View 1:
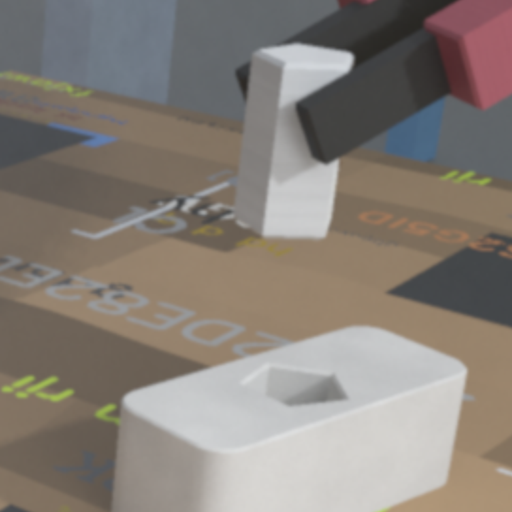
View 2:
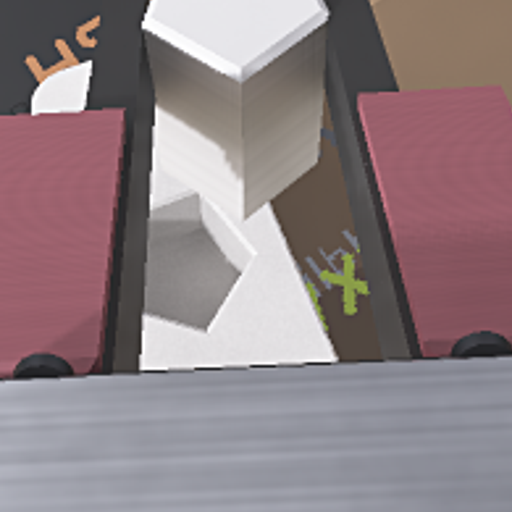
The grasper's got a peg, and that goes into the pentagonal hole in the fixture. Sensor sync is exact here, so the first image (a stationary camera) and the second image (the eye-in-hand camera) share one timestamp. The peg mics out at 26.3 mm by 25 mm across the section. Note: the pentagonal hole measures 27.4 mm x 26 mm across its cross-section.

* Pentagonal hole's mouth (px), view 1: x=295, y=384
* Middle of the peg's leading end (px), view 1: x=284, y=226
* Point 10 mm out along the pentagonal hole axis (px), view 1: x=300, y=350
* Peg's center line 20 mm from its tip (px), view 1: x=294, y=154
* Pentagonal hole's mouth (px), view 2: x=180, y=257
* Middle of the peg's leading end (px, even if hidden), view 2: x=237, y=145
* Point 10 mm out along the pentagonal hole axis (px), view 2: x=178, y=237
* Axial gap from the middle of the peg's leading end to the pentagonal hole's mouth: 41.3 mm
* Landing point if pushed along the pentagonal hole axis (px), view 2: x=239, y=242
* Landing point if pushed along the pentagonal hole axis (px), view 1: x=266, y=368
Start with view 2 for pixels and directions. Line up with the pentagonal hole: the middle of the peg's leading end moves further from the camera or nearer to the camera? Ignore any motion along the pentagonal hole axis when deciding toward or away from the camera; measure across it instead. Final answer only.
Nearer
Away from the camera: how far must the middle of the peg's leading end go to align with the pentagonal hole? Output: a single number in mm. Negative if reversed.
-2.2
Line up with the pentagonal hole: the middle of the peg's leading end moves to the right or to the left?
Left
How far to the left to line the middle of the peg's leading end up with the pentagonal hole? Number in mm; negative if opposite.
12.0
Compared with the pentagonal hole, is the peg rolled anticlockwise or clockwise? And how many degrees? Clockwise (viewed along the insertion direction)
18° clockwise
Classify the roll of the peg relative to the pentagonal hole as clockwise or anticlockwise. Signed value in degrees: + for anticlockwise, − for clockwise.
-18
